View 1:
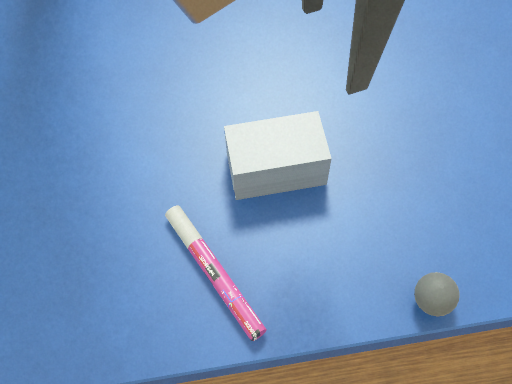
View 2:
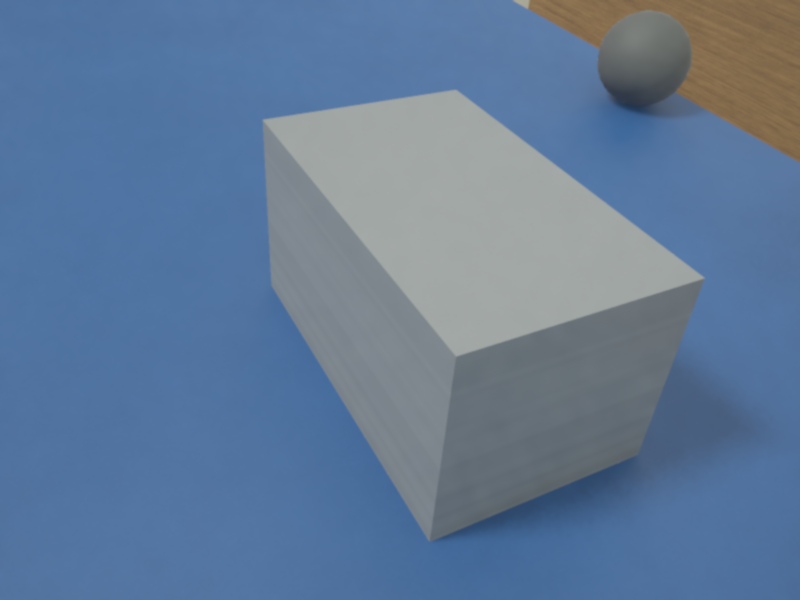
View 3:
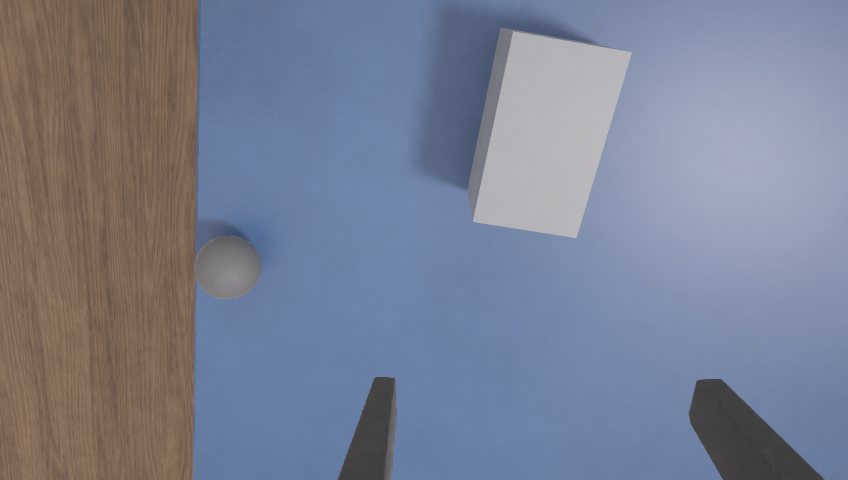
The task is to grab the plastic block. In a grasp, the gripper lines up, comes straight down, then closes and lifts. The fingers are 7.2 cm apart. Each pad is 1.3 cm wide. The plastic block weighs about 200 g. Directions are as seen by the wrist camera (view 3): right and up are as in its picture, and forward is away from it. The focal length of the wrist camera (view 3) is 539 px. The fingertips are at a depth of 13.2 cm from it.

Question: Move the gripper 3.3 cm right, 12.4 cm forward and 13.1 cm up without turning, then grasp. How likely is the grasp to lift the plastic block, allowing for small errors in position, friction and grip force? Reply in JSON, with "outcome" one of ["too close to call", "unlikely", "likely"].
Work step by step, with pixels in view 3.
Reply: Open fingertips: (478, 44) and (630, 43)
Their height above the table: 2.2 cm
Way in: clear.
The fingers overlap it by 2.6 cm from their tips.
Width at the pads: 5.3 cm
Once gripped, the pads press on it about 5° from head-on.
Weight: about 200 g
Center of mass: (537, 131), 4.2 cm horizontally from the middle of where it's gripped
The pads can hold that.
Answer: {"outcome": "likely"}

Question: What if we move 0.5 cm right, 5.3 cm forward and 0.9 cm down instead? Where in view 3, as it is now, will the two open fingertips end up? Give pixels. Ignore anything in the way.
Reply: (418, 377) and (629, 378)

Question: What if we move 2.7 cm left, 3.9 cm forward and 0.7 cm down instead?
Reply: (318, 383) and (546, 384)

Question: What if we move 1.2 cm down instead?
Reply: (396, 446) and (692, 448)

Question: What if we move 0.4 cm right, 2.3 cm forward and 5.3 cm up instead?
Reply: (415, 190) and (668, 190)

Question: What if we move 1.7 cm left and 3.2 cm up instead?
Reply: (328, 263) and (623, 264)

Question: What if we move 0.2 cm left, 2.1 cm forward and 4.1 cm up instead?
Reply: (393, 229) and (648, 229)

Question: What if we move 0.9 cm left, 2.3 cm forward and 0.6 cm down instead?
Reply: (367, 394) and (619, 395)

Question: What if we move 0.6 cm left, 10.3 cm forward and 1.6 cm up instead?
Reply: (394, 290) and (560, 291)
